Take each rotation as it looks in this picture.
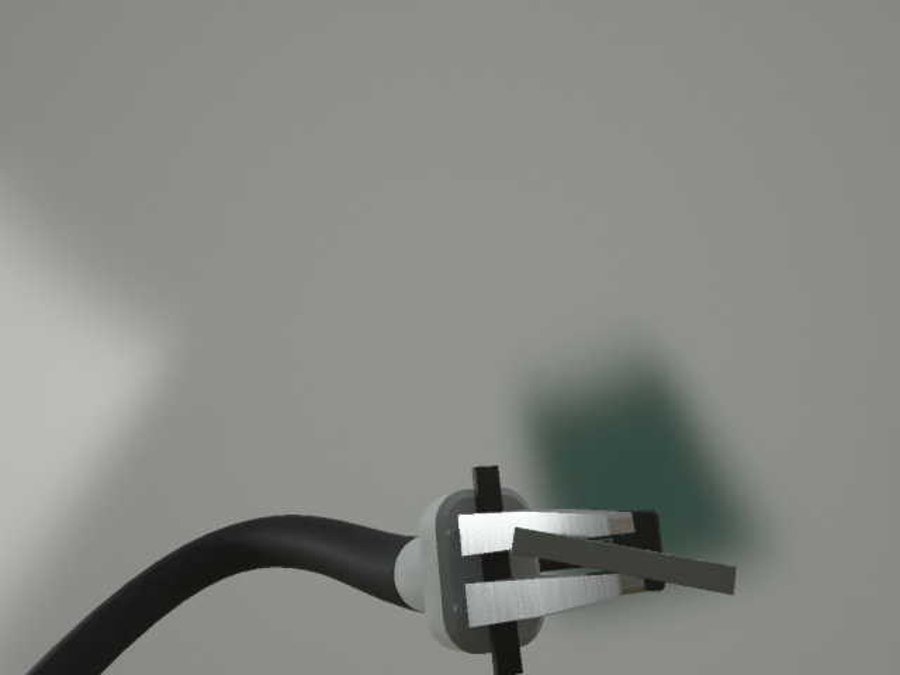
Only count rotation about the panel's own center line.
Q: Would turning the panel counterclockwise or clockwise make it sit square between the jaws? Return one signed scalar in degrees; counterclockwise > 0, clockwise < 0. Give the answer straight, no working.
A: 16

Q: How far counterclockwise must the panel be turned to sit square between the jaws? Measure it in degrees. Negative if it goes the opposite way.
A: 16
